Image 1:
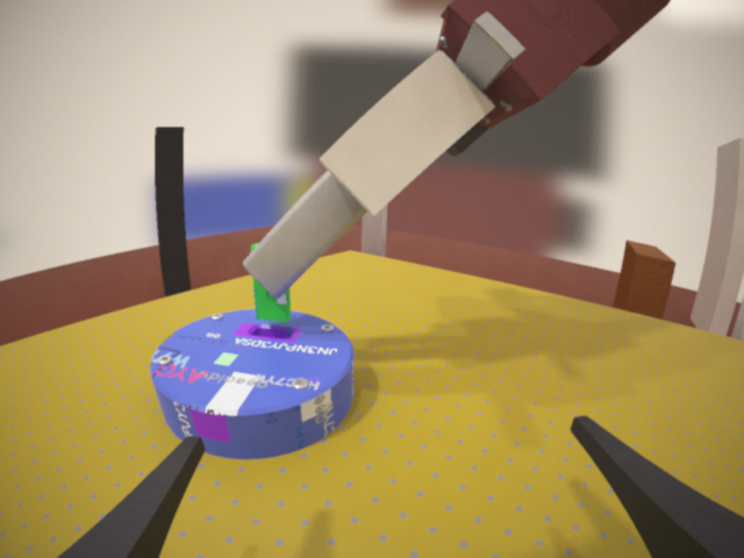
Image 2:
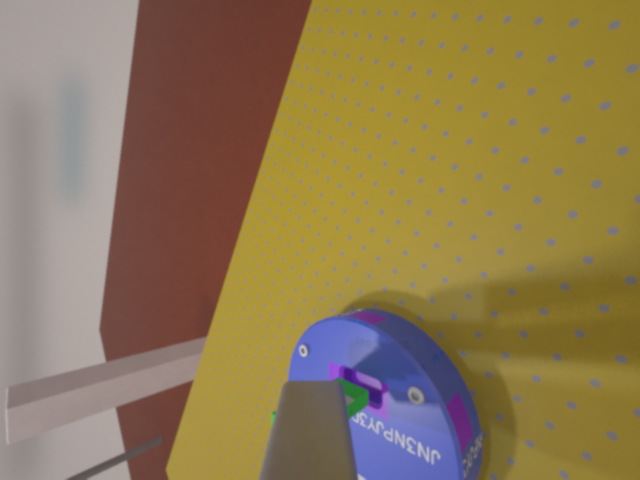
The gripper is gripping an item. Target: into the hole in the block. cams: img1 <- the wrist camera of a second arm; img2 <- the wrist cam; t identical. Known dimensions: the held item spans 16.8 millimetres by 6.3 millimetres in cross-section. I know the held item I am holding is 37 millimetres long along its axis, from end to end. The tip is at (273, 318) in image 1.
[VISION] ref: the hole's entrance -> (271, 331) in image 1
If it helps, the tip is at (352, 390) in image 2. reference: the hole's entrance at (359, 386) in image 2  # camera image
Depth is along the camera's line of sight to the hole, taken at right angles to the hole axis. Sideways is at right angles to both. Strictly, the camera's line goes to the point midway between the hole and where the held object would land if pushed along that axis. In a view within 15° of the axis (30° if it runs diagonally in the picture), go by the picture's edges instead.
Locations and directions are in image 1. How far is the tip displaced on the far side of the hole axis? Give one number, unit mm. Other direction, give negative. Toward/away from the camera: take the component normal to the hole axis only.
+0.5

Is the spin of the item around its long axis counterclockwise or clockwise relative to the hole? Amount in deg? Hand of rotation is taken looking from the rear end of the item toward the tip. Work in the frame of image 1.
0.0°

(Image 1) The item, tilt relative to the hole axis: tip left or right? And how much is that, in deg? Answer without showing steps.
Right, 0.2°
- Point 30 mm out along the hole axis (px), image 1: (268, 273)
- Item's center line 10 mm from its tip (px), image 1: (272, 299)
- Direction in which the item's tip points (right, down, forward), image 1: [-0.04, 0.96, 0.29]
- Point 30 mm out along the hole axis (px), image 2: (311, 416)
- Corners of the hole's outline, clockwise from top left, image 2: (341, 367), (379, 382), (379, 407), (341, 389)
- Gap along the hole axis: 6.6 mm
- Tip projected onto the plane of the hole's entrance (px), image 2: (361, 384)
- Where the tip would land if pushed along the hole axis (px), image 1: (274, 330)
